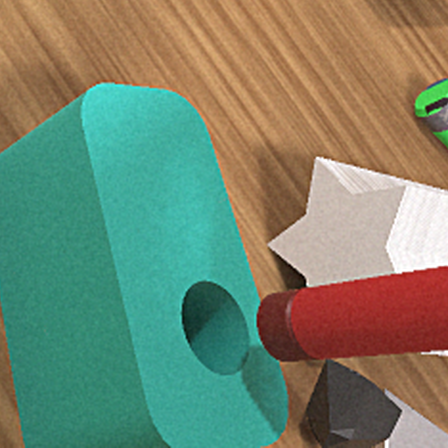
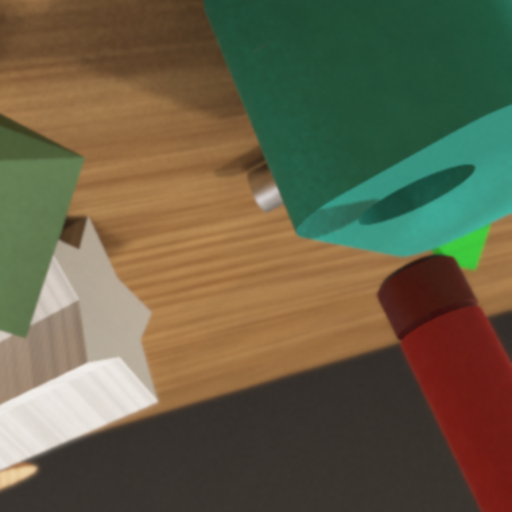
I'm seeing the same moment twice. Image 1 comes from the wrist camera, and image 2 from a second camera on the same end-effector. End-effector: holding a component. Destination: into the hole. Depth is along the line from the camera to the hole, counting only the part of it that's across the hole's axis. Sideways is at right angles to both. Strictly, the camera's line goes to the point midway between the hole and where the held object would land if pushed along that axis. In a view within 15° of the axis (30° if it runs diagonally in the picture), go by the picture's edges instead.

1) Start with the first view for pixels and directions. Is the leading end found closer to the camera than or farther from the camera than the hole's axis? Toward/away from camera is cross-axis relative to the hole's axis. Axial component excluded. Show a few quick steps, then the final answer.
The first view: leading end at [276, 327], hole at [216, 326]
The second view: leading end at [412, 272], hole at [415, 196]
Let g be the gap along the axis, d the offset away from the first view's camera, and s the offset downward in the first view
s ≈ 3.2 mm
In the first view it looks 9.4 mm out along the axis: 0.73 g + 0.68 d - 0.01 s = 9.4
In the second view it looks -4.0 mm across the axis (right is positive): -0.95 d - 0.32 s = -4.0
Solving: g = 10.0 mm, d = 3.1 mm
Answer: farther
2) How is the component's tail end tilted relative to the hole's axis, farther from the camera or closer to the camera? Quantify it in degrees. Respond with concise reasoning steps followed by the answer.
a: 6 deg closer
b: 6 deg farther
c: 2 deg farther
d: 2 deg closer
Leading end at [276, 327]
30 mm back along its center line: [429, 309]
If it were straight, that would be at [429, 276]
The difference has a component of 12.2 px closer to the camera
At about 3.72 px/mm, that's 12.2 / 3.72 = 3.3 mm
Its tail end leans asin(3.3 / 30) = 6° that way, so its leading end points farther from the camera
Answer: a
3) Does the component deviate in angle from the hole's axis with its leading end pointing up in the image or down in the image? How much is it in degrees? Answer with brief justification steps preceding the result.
Leading end at [276, 327]
30 mm back along its center line: [429, 309]
If it were straight, that would be at [429, 276]
The difference has a component of 31.0 px down in the image
At about 7.83 px/mm, that's 31.0 / 7.83 = 4.0 mm
Its tail end leans asin(4.0 / 30) = 8° that way, so its leading end points up in the image
Answer: up, 8 deg
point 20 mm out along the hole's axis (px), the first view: [302, 296]
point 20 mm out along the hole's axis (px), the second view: [472, 327]
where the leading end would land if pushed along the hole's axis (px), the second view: [384, 207]
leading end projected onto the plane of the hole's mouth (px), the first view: [234, 341]
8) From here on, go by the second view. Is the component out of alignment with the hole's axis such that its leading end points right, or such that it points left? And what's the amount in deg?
left, 3 deg
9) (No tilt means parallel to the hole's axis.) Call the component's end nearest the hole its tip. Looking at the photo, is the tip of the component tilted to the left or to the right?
To the left.
